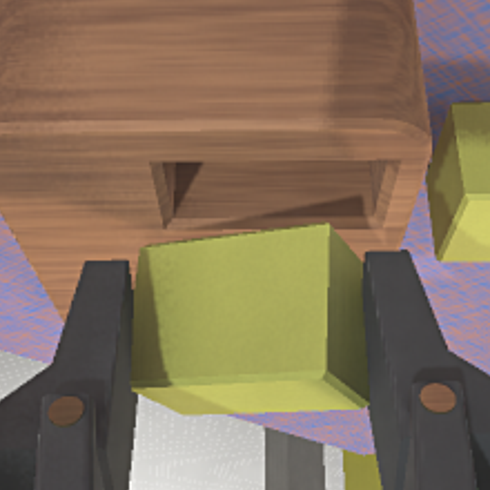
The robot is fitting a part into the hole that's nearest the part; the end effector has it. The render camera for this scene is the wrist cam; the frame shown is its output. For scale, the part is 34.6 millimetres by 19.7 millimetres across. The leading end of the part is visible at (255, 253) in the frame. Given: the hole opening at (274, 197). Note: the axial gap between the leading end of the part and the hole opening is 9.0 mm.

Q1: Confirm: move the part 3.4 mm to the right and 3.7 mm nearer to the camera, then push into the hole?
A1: No. Tilt the part's rear end 4 degrees to the right, pivoting on its leading end. Twist it 24 degrees clockwise, as seen from its rear end. Then make that move, and guide it straight in.
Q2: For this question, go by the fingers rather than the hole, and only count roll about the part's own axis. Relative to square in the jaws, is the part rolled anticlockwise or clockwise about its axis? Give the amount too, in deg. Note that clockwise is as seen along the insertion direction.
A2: anticlockwise, 24 degrees
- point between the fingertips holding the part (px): (248, 306)
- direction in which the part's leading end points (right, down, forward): [0.07, -0.86, 0.51]
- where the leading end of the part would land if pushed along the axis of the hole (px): (255, 207)
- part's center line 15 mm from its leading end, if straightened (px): (256, 338)
